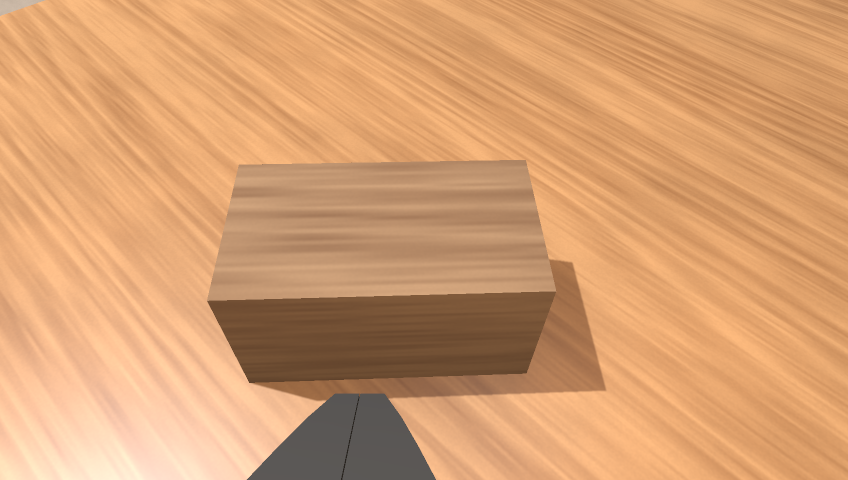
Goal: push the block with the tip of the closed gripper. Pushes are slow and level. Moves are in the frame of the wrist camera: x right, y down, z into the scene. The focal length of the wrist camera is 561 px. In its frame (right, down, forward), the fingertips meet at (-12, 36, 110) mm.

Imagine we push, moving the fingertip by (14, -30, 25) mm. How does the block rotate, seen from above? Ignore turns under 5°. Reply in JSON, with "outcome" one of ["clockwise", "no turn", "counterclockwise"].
{"outcome": "counterclockwise"}

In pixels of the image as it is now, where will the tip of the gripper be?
(431, 264)

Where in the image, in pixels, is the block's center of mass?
(386, 272)

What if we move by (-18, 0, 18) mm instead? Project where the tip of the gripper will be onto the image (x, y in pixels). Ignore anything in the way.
(289, 398)
